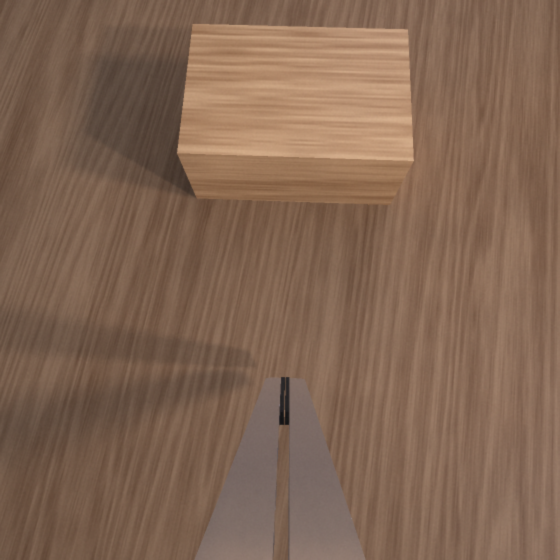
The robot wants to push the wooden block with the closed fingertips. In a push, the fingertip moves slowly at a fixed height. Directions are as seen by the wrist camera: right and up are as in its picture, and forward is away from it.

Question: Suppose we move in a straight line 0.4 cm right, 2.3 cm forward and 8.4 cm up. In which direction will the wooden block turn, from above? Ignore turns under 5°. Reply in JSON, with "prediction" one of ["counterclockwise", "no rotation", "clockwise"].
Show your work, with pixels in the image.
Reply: The push goes from [285, 383] to [294, 146].
In the image, it goes mostly up.
The center of mass is at [296, 118]. Projected to the push's height, it's at [295, 126].
The push's line passes through the center of mass.
Pushing up, through the center of mass, slides it with almost no turn.
Answer: {"prediction": "no rotation"}
